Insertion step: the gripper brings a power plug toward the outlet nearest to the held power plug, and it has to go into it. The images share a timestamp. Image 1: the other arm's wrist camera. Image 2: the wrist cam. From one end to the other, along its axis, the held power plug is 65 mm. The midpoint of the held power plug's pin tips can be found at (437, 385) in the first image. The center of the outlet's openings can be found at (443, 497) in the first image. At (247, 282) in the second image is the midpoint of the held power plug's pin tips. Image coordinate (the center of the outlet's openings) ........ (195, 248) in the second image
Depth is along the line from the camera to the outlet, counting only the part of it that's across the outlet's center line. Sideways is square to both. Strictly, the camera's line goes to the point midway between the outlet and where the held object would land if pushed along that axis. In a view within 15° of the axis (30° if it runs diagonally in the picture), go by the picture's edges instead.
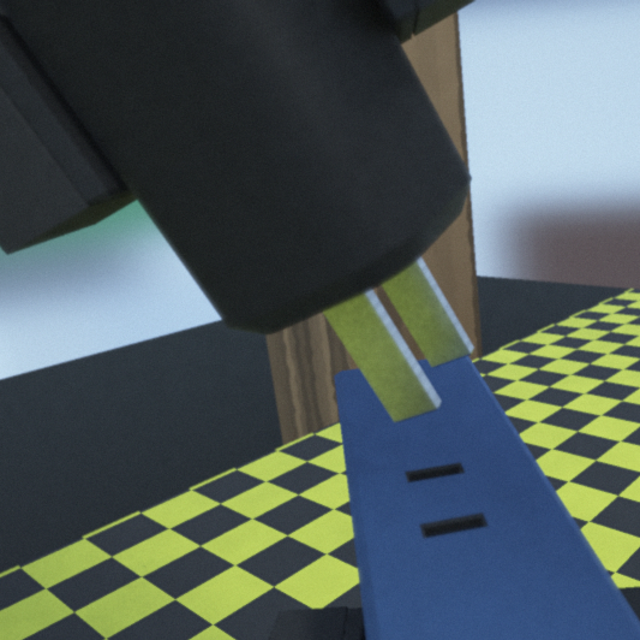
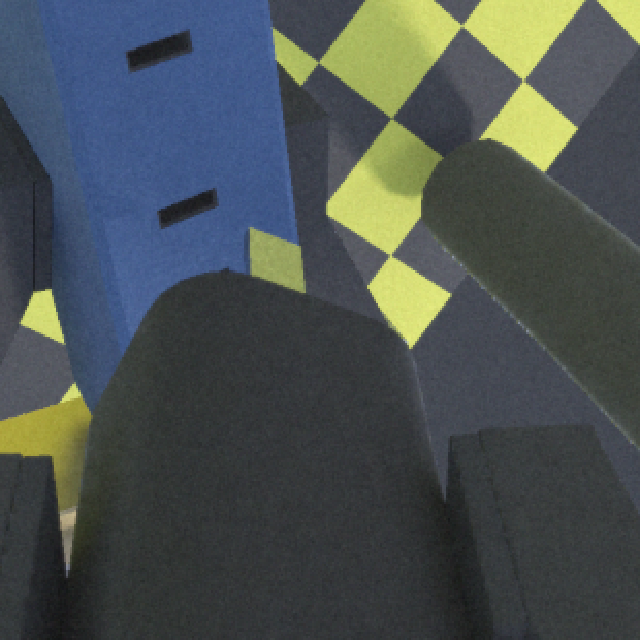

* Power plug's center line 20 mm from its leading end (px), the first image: (352, 246)
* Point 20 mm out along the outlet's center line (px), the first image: (430, 348)
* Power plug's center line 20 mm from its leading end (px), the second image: (251, 407)
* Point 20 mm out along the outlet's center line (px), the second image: (269, 348)
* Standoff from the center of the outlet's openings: 13.5 mm
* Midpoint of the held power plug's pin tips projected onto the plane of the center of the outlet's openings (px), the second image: (198, 219)
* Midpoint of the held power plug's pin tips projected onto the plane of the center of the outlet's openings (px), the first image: (445, 479)
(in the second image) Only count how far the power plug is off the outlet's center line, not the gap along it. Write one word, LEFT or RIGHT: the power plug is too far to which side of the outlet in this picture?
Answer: RIGHT
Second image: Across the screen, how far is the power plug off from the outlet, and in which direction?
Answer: 2.4 mm to the right
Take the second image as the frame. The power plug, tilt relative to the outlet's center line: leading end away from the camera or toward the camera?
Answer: Away
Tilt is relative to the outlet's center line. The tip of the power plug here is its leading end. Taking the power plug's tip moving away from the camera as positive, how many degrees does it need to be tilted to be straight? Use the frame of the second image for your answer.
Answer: -14°
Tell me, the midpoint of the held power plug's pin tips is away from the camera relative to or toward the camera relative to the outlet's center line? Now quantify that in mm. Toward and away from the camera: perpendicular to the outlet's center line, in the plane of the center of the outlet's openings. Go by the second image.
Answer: 3.5 mm toward
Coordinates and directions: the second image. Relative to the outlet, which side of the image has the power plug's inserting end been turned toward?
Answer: Right
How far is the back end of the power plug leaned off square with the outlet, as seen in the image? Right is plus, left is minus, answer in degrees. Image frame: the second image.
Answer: -21°
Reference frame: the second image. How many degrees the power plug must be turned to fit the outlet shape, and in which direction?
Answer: 33° counterclockwise
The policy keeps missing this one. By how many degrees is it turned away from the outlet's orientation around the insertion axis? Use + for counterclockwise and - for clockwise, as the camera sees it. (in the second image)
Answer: -33°
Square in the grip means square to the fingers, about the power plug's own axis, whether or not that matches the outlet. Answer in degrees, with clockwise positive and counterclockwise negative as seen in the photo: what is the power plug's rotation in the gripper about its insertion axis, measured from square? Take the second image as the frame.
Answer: +27°
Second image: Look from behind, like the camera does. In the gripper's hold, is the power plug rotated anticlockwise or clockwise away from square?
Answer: It's rotated clockwise by 27 degrees.
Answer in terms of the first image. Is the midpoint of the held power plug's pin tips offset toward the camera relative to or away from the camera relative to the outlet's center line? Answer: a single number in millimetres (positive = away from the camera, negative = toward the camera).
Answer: 4.2
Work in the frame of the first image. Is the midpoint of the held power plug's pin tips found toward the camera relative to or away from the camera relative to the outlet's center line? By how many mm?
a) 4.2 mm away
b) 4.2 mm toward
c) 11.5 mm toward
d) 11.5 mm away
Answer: a
